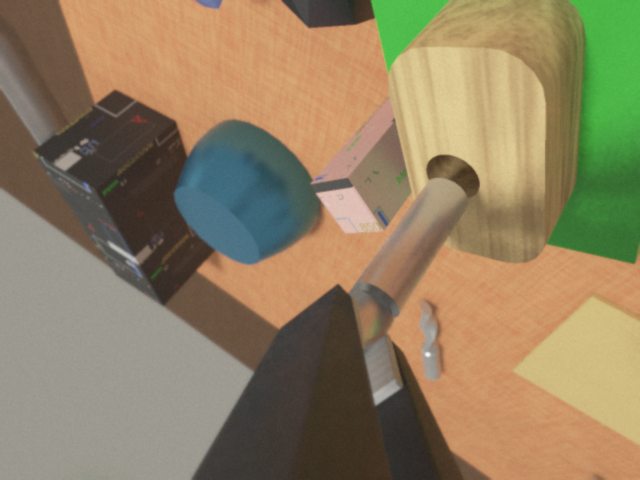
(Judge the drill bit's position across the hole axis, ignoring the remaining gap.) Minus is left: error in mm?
1 mm
